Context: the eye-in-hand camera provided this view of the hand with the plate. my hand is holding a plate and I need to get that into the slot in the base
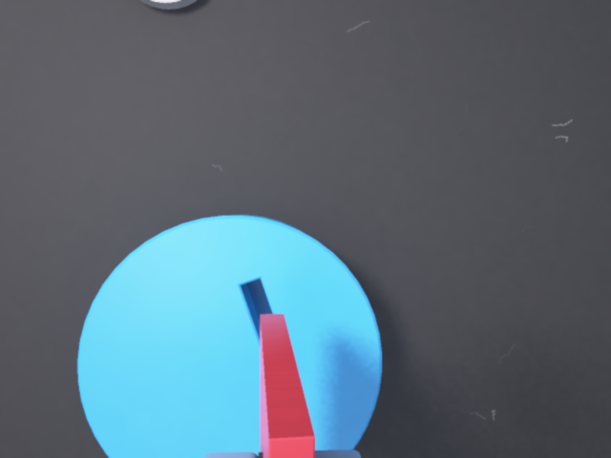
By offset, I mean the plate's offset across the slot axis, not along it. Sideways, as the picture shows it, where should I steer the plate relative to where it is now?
Further right

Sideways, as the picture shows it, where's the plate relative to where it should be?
Too far left

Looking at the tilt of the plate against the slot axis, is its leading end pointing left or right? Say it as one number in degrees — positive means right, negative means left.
-2.6

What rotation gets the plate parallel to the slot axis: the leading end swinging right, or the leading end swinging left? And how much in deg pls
2.6° right

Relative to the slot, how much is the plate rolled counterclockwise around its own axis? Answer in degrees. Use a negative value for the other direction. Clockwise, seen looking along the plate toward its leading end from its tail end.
-19.2

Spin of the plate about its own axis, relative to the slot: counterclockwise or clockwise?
clockwise

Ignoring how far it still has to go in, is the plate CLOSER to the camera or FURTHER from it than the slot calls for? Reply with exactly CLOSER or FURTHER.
FURTHER

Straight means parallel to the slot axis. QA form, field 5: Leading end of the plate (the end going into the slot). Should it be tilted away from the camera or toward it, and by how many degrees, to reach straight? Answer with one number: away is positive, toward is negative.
3.7°

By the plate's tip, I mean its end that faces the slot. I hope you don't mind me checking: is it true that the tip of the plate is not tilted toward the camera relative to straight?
No
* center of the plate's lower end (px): [271, 406]
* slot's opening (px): [274, 350]
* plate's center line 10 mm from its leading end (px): [273, 429]
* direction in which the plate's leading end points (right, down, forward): [-0.12, -0.10, 0.99]
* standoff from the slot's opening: 37 mm
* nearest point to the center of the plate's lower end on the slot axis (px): [275, 397]
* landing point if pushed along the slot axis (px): [271, 357]
